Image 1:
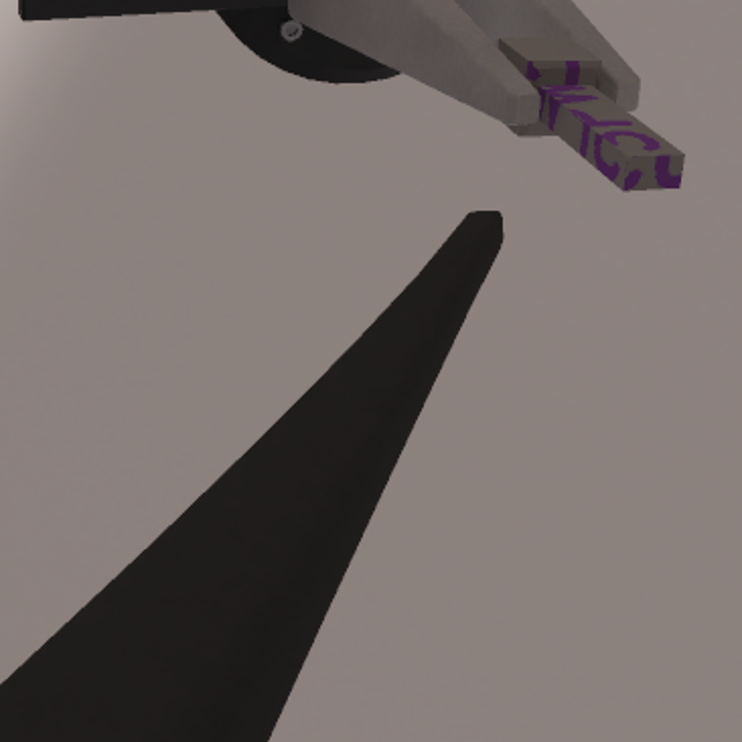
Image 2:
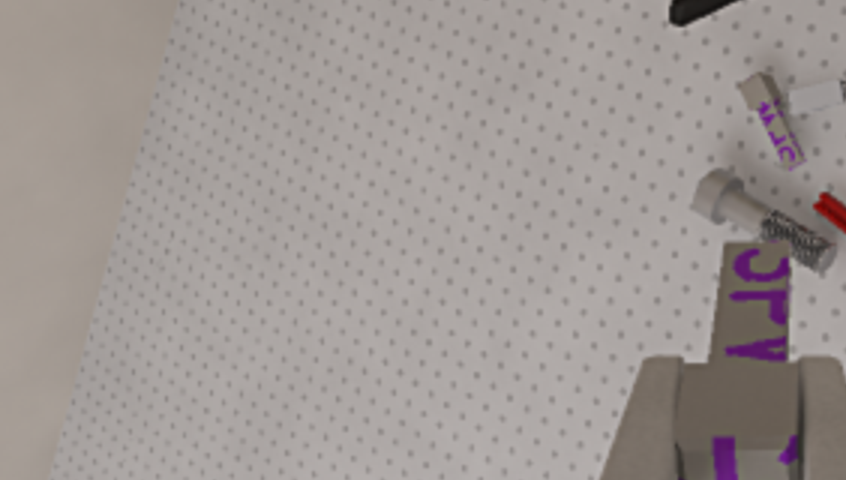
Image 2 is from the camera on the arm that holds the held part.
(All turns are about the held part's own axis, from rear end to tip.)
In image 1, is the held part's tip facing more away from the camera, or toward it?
toward
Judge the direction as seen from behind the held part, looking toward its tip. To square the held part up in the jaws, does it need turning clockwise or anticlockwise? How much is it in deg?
4.0° clockwise
